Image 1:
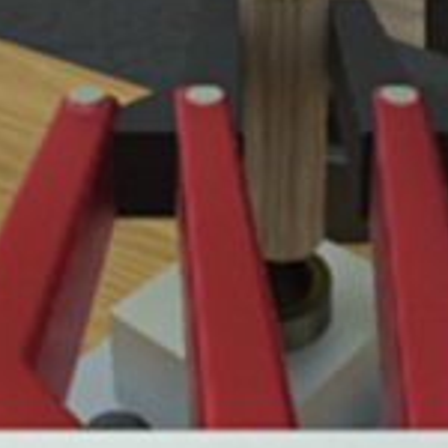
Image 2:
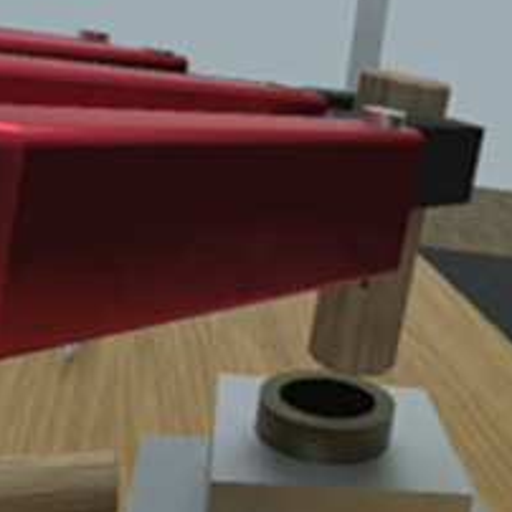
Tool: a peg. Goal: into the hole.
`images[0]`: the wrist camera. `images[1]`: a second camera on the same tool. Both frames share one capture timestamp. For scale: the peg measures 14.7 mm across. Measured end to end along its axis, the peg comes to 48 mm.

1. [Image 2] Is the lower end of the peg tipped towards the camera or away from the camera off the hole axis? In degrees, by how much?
0°

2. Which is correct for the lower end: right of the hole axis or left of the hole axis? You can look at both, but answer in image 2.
right

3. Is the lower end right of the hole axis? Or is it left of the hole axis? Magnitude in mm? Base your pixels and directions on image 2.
right, 2.8 mm

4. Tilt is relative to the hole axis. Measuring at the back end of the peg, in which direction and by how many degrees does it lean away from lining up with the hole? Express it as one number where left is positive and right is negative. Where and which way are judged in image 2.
-3°

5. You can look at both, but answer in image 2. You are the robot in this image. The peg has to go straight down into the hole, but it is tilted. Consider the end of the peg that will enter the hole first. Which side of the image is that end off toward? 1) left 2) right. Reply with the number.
1
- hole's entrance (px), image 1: (265, 278)
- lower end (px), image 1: (280, 237)
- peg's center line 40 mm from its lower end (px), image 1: (283, 19)
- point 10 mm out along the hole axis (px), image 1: (263, 227)
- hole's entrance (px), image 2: (327, 397)
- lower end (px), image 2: (350, 359)
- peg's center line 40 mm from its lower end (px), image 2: (397, 123)
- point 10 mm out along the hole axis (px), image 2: (336, 339)
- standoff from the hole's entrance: 7.4 mm
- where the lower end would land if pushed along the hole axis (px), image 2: (343, 401)
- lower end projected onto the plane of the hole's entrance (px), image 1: (281, 274)

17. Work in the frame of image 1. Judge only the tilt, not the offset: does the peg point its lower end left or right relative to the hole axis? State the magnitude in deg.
left, 2°
